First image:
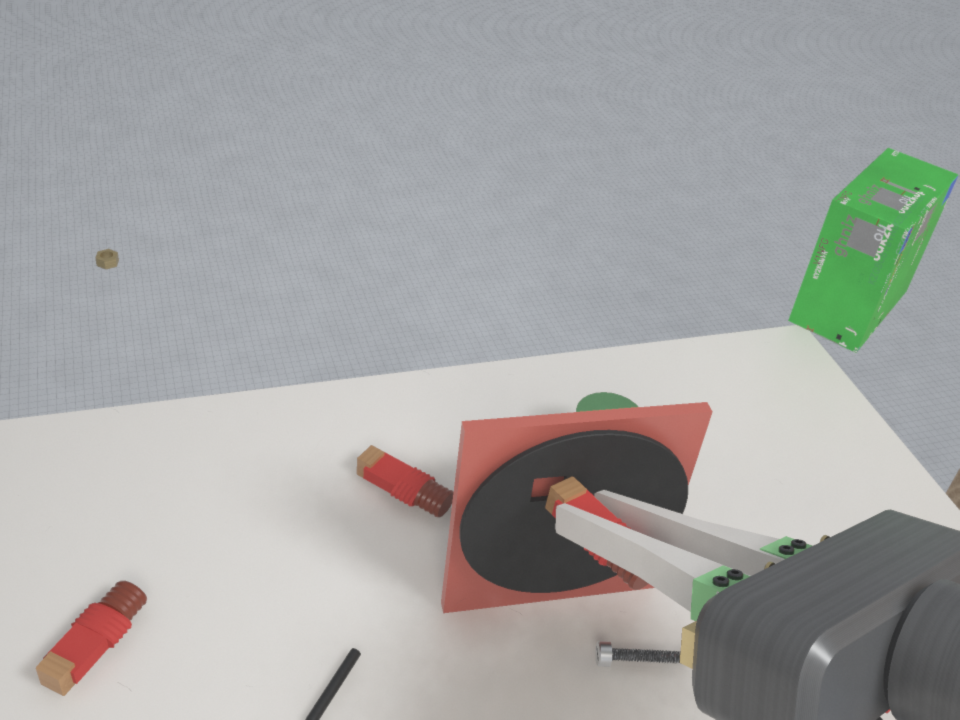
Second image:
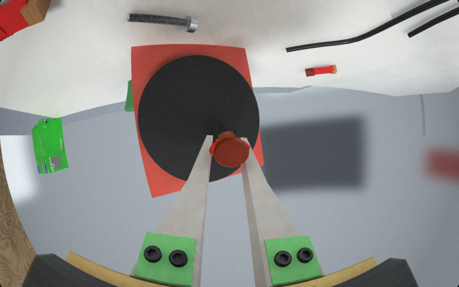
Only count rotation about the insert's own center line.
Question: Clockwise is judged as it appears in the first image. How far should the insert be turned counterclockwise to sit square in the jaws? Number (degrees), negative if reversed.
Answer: -8.8
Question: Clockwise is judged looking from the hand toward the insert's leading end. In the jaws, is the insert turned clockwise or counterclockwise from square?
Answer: Counterclockwise
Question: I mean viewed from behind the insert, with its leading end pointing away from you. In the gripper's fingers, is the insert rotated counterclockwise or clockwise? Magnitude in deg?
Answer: 8.8° counterclockwise
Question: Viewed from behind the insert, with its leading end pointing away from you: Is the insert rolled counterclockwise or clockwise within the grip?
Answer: Counterclockwise
